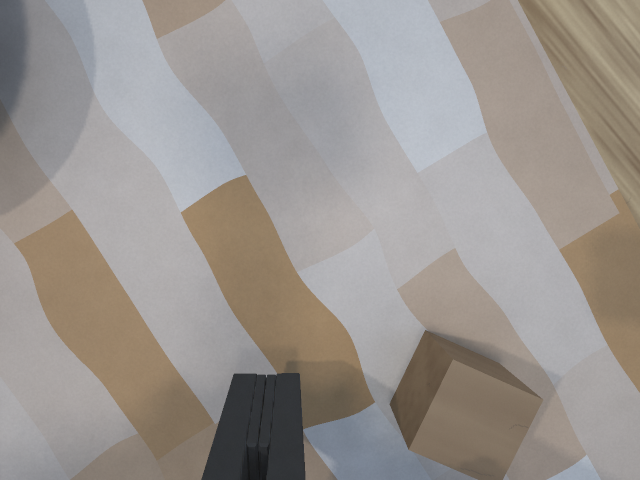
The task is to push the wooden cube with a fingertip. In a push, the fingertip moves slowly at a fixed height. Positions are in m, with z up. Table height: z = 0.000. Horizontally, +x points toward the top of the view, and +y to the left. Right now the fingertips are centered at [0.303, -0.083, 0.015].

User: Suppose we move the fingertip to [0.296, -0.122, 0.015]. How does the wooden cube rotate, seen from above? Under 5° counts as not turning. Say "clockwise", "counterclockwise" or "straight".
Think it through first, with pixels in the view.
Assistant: The push goes from [267, 403] to [412, 428].
In the view, it goes mostly right.
The center of mass is at [458, 402]. Projected to the push's height, it's at [461, 405].
The push's line passes below the center of mass.
Pushing right, below the center of mass, turns it counterclockwise.
Answer: counterclockwise

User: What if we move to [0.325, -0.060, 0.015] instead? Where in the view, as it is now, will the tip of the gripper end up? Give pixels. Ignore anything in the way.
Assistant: [180, 323]

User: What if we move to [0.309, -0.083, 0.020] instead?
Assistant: [265, 392]

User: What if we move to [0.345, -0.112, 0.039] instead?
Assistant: [398, 261]

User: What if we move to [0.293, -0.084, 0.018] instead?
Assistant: [273, 446]

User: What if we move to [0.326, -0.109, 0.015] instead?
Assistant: [368, 317]
